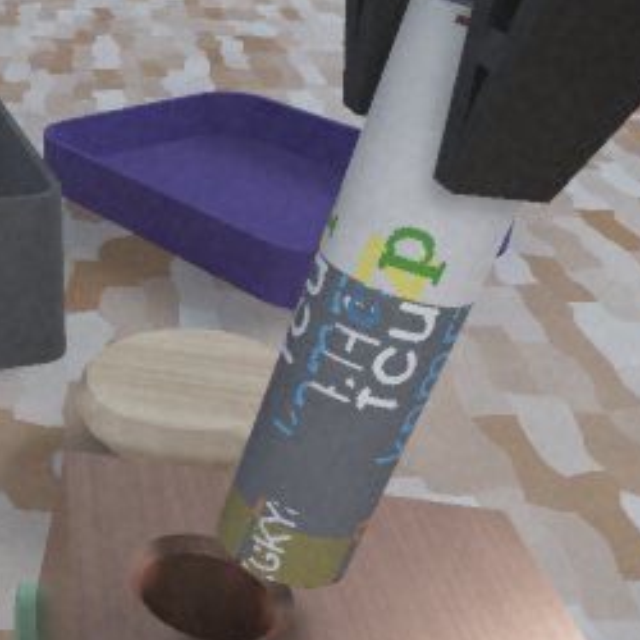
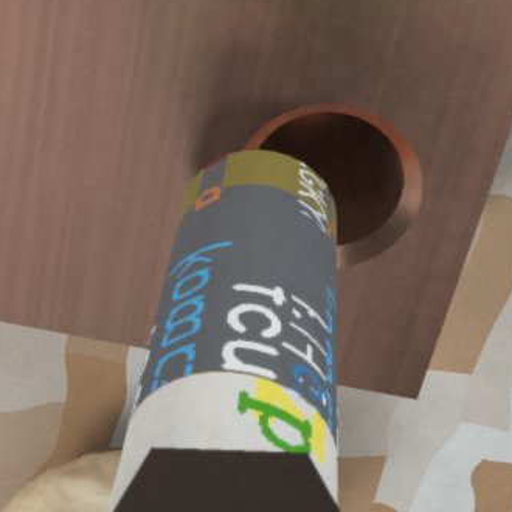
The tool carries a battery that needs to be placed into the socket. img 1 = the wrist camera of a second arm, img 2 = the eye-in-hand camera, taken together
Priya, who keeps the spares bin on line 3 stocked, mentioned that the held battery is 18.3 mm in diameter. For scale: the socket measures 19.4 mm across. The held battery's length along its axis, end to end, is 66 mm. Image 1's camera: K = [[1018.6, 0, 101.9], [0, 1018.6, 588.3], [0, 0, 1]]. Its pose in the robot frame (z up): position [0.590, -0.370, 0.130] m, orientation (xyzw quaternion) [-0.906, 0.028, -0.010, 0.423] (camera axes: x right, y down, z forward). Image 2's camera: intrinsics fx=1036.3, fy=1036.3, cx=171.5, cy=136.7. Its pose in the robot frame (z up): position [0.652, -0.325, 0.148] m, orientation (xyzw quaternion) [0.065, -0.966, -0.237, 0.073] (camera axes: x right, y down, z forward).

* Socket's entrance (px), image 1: [211, 586]
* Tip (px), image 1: [280, 547]
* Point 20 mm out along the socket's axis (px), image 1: [253, 463]
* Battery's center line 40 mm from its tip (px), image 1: [400, 261]
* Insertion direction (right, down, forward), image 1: [-0.19, 0.76, 0.62]
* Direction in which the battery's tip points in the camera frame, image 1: [-0.23, 0.78, 0.58]
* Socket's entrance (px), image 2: [326, 189]
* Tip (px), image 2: [258, 215]
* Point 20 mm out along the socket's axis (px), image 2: [334, 280]
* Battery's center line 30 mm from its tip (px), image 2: [238, 385]
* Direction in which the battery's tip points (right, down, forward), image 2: [0.14, -0.46, 0.87]
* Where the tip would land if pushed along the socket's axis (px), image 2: [259, 188]
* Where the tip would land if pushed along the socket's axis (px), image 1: [266, 584]
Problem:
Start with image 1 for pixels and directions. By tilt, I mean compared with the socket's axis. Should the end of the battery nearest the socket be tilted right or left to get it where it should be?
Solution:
right
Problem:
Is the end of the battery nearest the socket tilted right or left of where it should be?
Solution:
left
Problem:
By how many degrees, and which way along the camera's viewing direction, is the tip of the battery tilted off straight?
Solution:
3° toward the camera
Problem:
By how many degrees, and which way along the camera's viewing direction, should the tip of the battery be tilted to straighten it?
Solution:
3° away from the camera
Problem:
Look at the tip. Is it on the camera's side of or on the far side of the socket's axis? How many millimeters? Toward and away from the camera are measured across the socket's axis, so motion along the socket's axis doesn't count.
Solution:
Far side, 4.6 mm
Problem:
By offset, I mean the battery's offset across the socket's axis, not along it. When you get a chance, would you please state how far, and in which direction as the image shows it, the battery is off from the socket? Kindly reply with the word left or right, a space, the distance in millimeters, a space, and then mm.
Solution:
right 6.9 mm
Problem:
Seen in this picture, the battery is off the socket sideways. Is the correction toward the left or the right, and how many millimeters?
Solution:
Toward the left, 6.9 mm
